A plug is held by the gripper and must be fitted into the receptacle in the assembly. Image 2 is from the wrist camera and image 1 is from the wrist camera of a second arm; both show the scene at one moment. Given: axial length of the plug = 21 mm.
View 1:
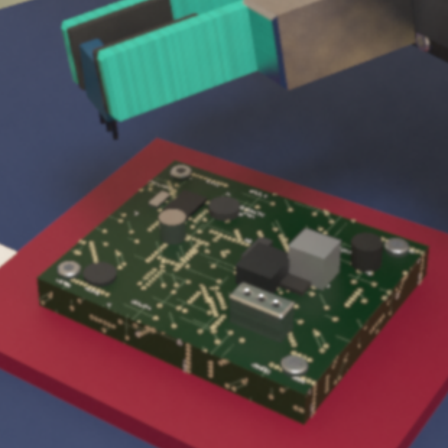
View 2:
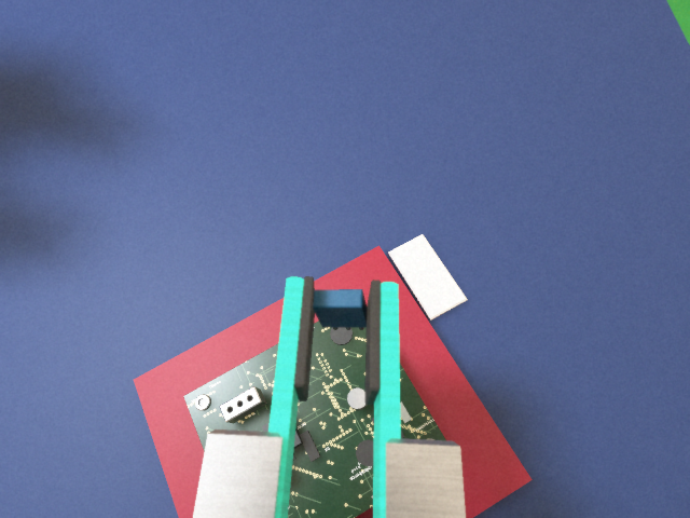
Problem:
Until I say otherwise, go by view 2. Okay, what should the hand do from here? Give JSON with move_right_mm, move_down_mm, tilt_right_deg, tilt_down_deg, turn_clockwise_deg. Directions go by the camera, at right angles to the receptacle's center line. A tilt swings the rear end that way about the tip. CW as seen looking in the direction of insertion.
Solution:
{"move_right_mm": -37.2, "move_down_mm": 16.6, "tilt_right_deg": 2, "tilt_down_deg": 5, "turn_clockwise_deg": -31}
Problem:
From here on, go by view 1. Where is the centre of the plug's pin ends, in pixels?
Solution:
(109, 130)
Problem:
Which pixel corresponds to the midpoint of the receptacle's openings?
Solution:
(261, 298)
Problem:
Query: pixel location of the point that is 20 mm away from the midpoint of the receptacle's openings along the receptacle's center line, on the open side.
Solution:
(262, 222)
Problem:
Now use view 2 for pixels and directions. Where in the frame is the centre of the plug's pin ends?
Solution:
(348, 327)
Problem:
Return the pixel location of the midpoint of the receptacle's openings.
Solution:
(239, 403)
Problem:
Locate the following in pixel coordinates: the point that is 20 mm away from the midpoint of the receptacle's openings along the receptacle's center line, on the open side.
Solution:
(217, 396)
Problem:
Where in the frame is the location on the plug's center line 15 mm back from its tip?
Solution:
(340, 307)
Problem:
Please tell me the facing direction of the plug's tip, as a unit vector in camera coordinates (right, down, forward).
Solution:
[0.13, 0.46, 0.88]
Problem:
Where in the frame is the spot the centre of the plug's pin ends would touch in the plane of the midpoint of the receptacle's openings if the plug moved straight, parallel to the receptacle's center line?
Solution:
(356, 349)
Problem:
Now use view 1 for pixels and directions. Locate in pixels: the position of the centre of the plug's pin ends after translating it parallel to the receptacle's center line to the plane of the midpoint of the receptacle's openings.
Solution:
(114, 230)
